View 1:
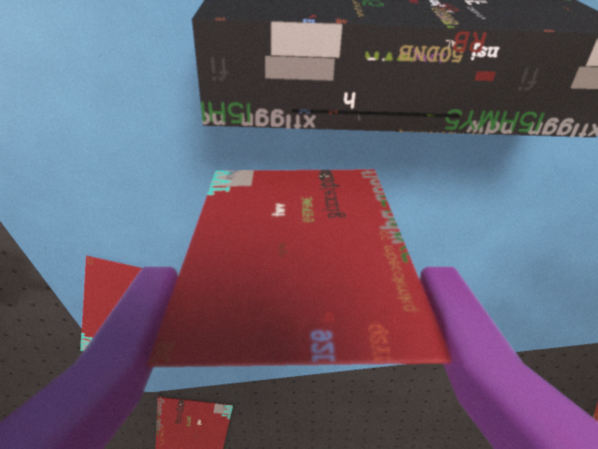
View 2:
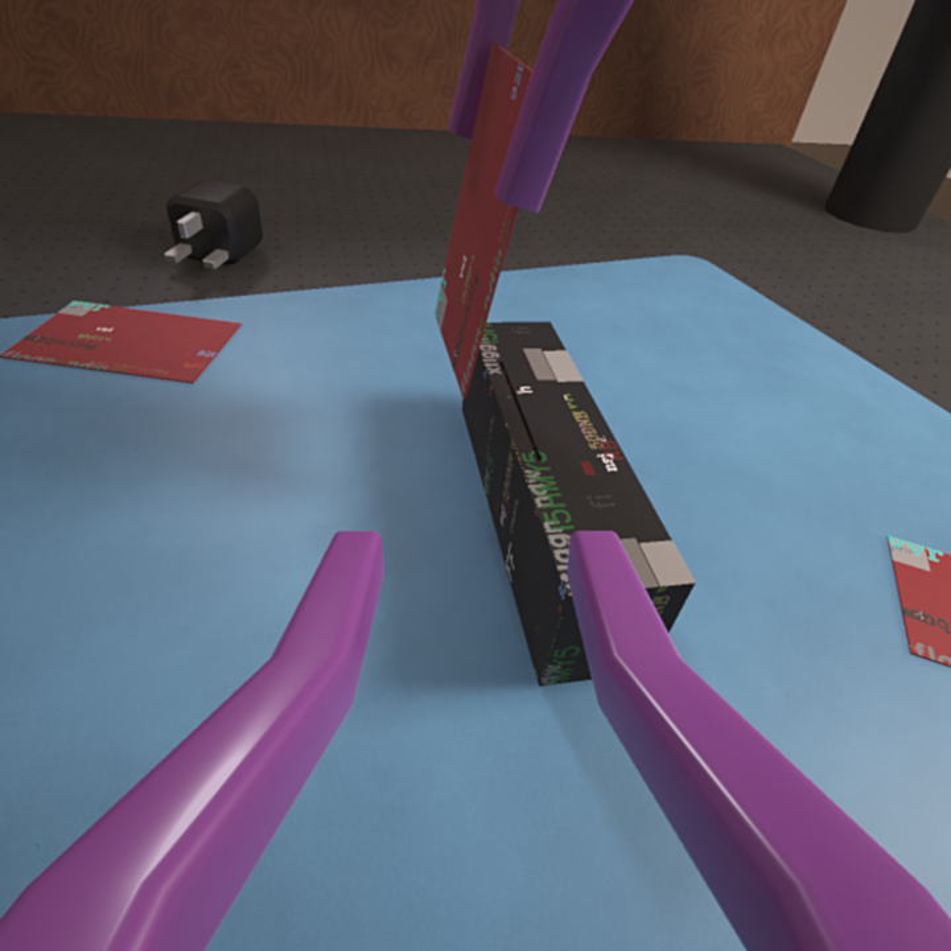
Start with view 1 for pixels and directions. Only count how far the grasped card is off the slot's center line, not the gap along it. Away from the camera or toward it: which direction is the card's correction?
Toward the camera.
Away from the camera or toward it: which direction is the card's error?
Away from the camera.
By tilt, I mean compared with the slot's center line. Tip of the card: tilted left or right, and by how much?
Left by 2.2°
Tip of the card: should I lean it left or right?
Right.
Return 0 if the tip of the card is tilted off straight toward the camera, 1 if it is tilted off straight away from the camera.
1
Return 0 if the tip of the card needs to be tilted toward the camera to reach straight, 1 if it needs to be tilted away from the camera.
0
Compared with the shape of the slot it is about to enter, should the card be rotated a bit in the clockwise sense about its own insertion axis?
Yes
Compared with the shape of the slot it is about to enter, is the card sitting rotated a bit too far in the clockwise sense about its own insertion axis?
No
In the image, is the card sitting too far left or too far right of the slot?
Left
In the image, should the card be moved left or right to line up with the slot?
Right
